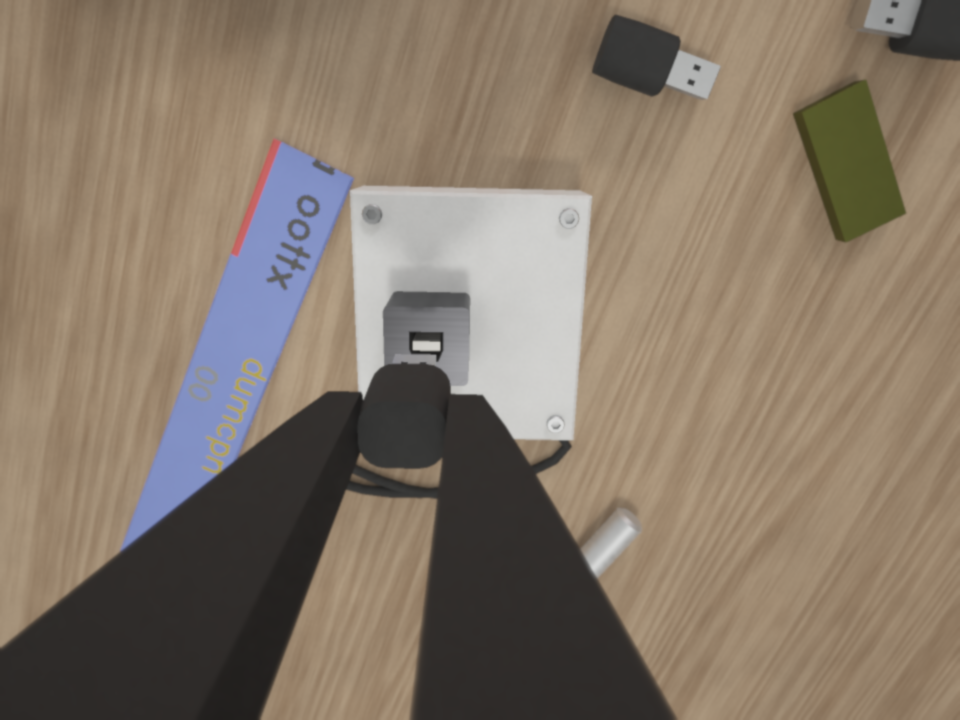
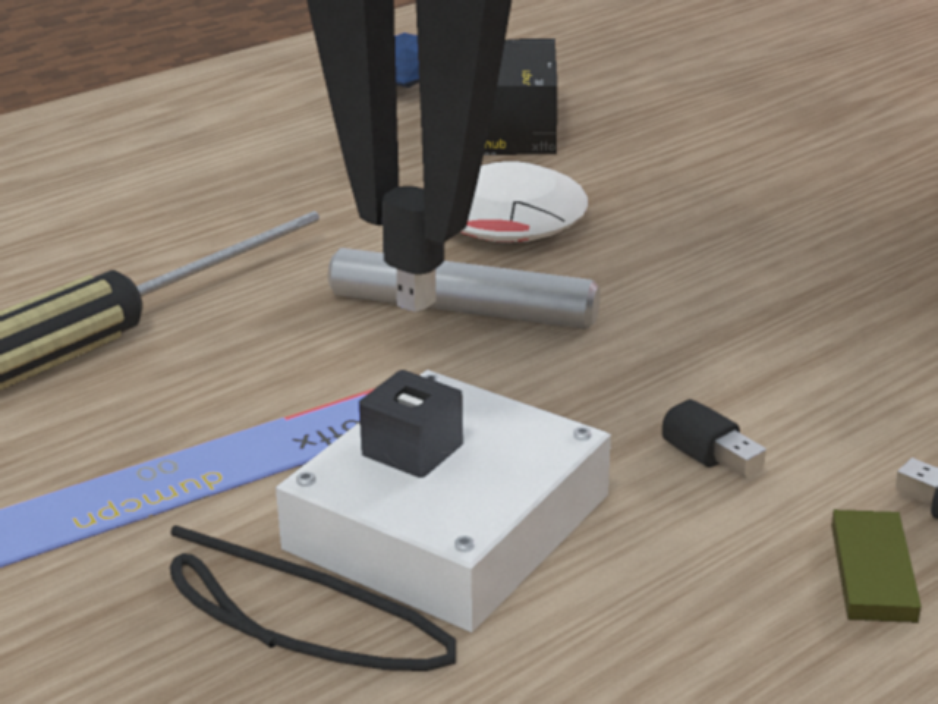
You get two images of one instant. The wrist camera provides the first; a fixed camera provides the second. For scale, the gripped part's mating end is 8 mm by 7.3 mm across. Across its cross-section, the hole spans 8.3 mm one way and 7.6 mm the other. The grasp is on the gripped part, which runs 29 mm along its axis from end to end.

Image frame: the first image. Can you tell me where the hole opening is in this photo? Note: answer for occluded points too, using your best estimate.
[426, 347]

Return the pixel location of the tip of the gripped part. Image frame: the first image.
[415, 371]

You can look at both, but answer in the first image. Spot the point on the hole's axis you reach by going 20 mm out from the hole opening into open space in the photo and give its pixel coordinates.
[418, 375]

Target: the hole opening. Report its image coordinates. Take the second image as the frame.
[410, 396]

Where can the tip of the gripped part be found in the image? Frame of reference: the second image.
[414, 303]

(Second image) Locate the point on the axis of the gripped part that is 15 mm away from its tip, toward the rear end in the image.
[413, 250]

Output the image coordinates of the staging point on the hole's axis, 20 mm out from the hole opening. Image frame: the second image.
[408, 329]

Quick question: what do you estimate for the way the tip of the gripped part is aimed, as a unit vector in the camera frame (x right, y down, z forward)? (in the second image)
[0.00, 0.85, 0.53]

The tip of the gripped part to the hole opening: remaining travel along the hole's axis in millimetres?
26 mm

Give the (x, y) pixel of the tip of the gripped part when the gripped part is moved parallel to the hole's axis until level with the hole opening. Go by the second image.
[417, 391]

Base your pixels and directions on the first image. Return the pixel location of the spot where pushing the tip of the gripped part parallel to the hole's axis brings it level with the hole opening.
[426, 334]

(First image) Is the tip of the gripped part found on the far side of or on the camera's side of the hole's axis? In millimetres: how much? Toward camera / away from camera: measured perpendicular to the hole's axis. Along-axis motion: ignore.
3 mm to the camera's side
